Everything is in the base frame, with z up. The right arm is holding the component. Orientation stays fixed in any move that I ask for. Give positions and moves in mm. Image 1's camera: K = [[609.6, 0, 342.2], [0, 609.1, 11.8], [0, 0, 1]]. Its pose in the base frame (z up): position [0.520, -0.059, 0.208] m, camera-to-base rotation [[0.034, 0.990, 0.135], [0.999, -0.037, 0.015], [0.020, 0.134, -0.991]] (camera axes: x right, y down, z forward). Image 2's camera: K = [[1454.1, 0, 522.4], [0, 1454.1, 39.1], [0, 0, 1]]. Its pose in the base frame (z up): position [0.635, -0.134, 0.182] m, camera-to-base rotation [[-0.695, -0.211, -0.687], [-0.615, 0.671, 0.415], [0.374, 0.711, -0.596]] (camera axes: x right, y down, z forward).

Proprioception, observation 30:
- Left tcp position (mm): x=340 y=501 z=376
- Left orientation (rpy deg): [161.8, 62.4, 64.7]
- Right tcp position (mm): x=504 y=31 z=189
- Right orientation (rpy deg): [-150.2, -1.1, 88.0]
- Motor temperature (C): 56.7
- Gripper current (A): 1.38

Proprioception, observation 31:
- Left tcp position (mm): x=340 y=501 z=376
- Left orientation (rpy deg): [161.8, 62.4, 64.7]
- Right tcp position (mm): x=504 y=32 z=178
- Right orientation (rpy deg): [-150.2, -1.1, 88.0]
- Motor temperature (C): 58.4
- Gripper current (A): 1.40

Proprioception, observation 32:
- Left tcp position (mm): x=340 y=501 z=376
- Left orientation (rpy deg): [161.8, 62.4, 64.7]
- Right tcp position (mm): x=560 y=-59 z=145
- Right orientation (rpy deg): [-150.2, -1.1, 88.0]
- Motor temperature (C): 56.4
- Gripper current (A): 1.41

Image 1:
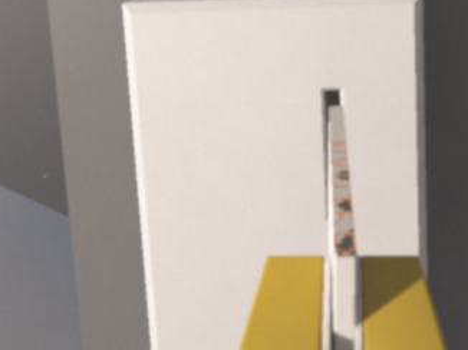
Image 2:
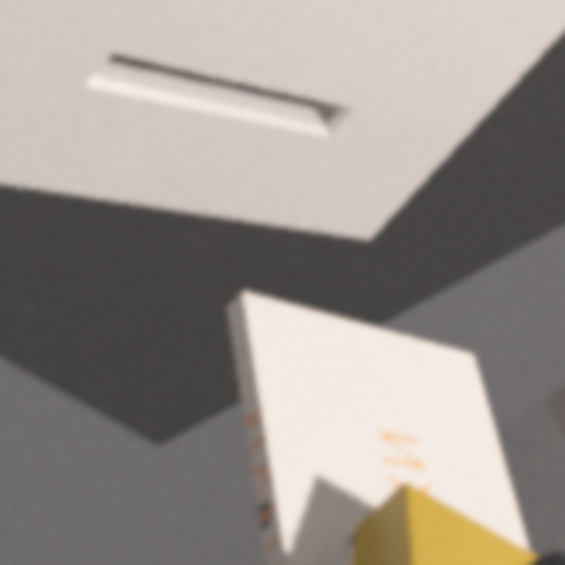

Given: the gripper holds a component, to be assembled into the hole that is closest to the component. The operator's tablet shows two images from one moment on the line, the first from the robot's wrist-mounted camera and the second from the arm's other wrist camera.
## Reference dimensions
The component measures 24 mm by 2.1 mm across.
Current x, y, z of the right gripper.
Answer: x=560 y=-59 z=145

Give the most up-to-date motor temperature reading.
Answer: 56.4 C

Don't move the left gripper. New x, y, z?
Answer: x=340 y=501 z=376
